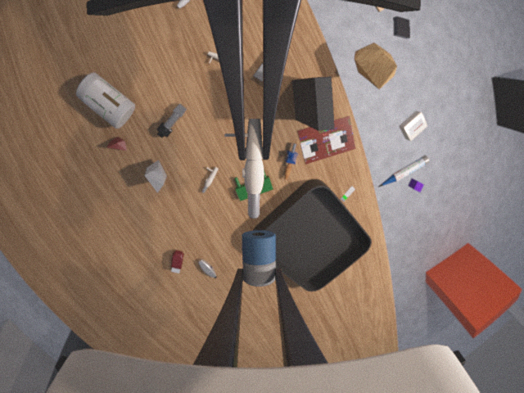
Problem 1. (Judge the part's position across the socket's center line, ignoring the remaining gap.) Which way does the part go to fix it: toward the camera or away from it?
Away from the camera, 3.2 mm.
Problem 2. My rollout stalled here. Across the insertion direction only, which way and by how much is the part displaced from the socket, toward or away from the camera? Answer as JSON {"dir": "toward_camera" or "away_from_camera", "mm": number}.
{"dir": "toward_camera", "mm": 3.2}
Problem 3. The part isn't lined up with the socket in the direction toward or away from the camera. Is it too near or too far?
Too near
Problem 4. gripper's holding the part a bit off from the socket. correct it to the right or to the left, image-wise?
to the right
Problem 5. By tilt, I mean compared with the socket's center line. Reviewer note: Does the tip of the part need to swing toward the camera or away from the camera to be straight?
The tip needs to swing 11.0° toward the camera.
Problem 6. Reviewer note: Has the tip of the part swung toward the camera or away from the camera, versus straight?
The tip has swung 11.0° away from the camera.
